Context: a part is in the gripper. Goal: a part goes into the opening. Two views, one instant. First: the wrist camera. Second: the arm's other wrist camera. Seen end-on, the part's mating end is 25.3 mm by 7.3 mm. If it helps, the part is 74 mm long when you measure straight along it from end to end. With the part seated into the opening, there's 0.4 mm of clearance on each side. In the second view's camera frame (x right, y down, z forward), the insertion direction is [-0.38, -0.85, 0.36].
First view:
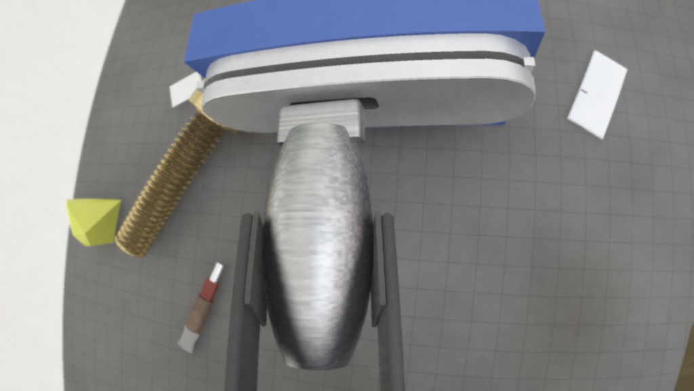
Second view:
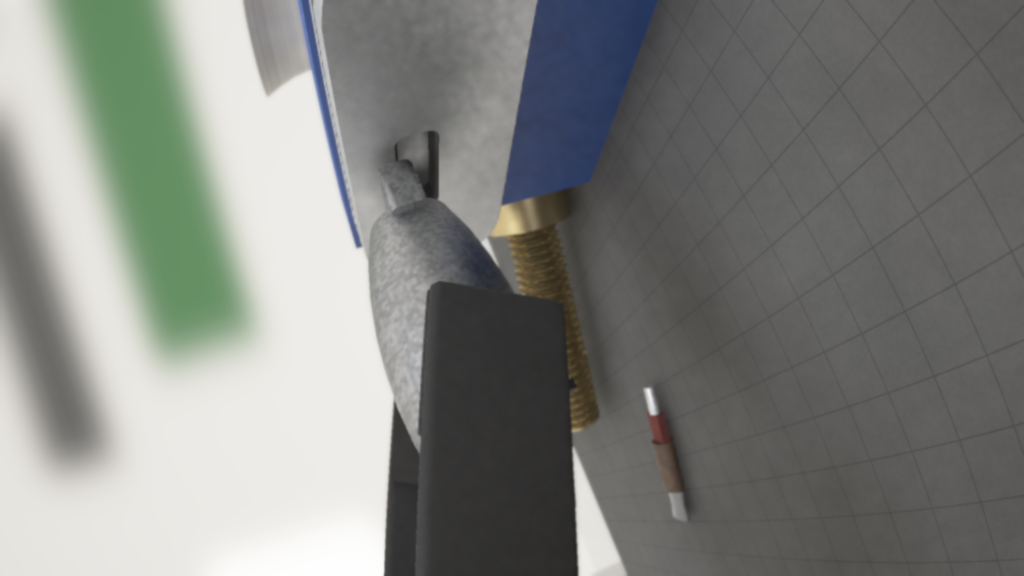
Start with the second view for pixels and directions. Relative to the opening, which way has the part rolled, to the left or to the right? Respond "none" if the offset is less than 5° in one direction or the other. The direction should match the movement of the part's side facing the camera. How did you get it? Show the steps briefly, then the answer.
Across its tip, its midline runs from [383, 200] to [413, 190]
Matched to the opening, that would run from [383, 200] to [414, 191]
So it's rolled about 2° to the left
Answer: none

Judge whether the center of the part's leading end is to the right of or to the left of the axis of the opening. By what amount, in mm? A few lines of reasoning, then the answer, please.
Tip at [398, 195], opening at [418, 174]
Gap along the axis ≈ 2.5 mm
Pushed straight in, it lands at [395, 186]
Its miss has a component of 25.6 px to the left
Scale that way ≈ 4.55 px/mm
Offset = 25.6 / 4.55 = 5.6 mm
Answer: left, 5.6 mm

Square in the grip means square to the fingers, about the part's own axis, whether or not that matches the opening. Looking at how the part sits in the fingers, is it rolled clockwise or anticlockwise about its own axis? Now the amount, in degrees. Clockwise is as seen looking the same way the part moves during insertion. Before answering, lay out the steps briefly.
Across its tip, its midline runs from [383, 200] to [413, 190]
Square in the fingers, that would run from [383, 197] to [413, 193]
So it's rolled about 16° anticlockwise
Answer: anticlockwise, 16°

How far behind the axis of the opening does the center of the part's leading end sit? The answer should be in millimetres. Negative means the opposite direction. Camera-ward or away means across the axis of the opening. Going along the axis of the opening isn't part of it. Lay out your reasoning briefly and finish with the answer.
The second view: tip at [398, 195], opening at [418, 174]
The first view: tip at [321, 107], opening at [334, 105]
Let g be the gap along the axis, d the offset away from the second view's camera, and s the offset to the right in the second view
s ≈ -5.6 mm
In the second view it looks 2.8 mm out along the axis: 0.82 g + 0.57 d + 0.02 s = 2.8
In the first view it looks -3.7 mm across the axis (right is positive): -0.91 d + 0.42 s = -3.7
Solving: g = 2.5 mm, d = 1.5 mm
Answer: 1.5

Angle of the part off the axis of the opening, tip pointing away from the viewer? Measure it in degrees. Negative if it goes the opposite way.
1
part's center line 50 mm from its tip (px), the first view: [317, 279]
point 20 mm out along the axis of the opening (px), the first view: [331, 168]
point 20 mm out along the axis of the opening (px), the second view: [448, 249]
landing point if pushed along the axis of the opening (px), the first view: [322, 99]
